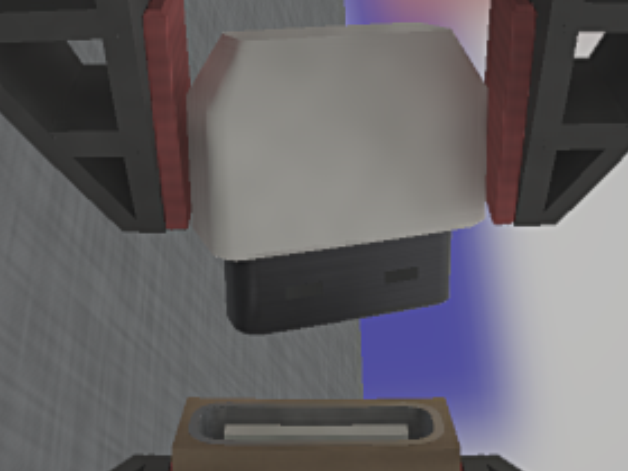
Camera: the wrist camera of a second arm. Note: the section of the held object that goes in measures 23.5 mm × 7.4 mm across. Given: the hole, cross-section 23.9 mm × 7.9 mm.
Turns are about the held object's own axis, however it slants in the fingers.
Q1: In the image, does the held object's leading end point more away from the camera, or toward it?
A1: Away
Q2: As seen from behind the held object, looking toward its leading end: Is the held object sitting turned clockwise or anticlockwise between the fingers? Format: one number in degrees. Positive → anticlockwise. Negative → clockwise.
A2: 20
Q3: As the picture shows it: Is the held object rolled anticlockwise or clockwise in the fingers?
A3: Anticlockwise
